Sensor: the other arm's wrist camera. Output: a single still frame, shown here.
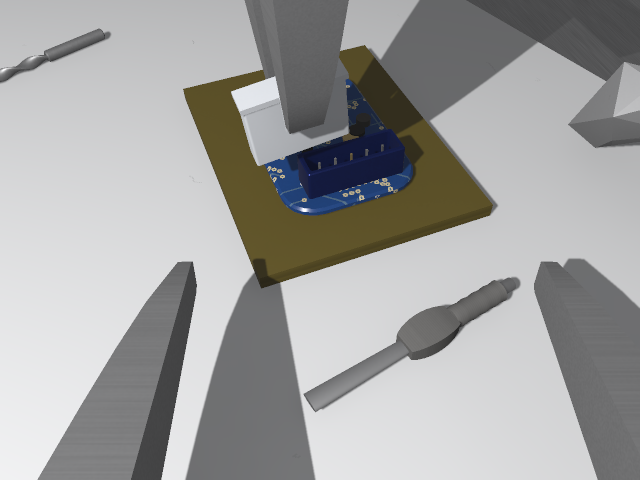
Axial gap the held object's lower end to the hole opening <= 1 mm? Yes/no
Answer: No
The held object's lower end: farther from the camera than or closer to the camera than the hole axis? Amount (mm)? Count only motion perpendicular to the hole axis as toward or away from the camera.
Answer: 3.4 mm closer
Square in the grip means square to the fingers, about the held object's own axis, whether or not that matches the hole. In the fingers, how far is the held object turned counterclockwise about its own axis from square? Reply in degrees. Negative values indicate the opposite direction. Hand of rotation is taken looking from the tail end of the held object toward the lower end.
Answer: 0
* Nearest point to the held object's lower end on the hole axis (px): (351, 133)
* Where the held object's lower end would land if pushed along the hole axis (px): (301, 158)
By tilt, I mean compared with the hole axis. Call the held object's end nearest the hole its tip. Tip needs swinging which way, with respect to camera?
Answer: Toward the camera.
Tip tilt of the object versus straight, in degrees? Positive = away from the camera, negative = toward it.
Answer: +9°
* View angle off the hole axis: 49°
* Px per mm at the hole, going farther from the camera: 1.9
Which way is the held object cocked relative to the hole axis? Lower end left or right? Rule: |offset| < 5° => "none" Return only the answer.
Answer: none
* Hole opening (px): (351, 150)
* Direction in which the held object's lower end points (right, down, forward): [0.09, 0.52, 0.85]
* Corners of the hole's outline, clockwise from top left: (301, 155), (389, 131), (400, 146), (310, 171)
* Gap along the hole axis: 7.7 mm
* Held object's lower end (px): (300, 141)
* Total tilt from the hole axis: 10°
